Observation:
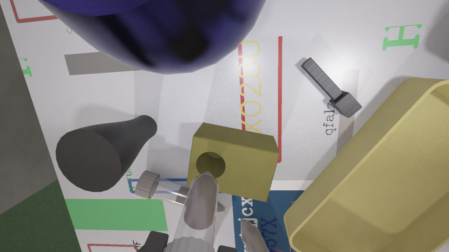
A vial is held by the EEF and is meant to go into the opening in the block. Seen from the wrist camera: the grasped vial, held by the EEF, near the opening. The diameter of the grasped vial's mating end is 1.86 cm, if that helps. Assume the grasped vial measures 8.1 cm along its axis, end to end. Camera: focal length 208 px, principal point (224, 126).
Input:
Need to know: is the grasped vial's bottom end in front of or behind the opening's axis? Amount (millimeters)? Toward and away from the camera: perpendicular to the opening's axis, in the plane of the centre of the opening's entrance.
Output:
Behind, 6.4 mm
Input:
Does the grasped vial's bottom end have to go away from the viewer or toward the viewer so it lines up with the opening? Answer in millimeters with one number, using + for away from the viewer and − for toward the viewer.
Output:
-6.4
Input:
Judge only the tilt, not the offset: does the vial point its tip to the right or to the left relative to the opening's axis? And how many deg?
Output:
Left, 4°
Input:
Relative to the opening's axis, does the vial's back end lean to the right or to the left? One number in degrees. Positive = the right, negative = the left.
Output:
+4
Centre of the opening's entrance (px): (210, 165)
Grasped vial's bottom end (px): (207, 173)
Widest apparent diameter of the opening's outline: 30 px
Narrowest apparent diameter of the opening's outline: 27 px
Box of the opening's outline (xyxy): [195, 151, 225, 178]
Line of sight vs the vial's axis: 31°
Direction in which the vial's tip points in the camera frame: [0.03, -0.30, 0.95]
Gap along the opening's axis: 1.6 mm
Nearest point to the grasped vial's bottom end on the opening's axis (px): (210, 166)
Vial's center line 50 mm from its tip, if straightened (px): (190, 223)
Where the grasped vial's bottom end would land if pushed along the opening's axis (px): (207, 172)
